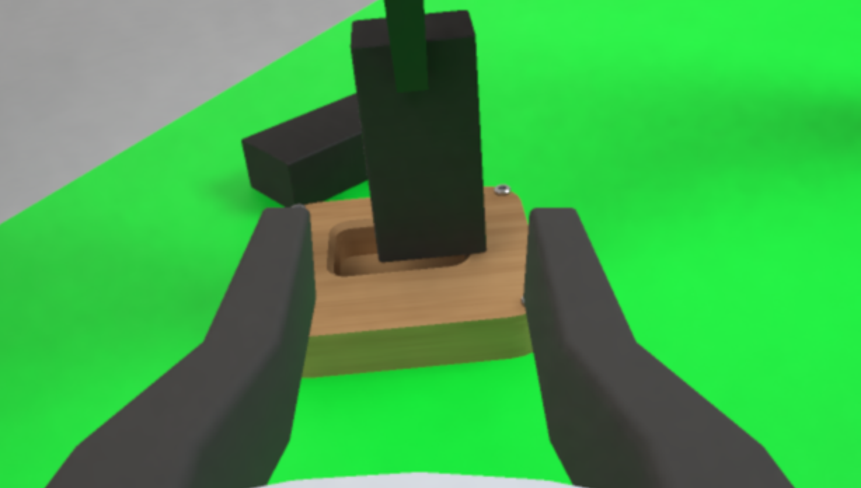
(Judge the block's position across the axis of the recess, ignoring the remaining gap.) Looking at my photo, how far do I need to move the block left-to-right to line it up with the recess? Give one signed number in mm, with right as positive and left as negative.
-10.9 mm

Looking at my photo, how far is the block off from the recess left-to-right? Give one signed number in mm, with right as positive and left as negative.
+10.9 mm

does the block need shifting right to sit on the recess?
no

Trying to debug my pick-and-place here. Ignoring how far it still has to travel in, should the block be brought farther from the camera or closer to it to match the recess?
Farther
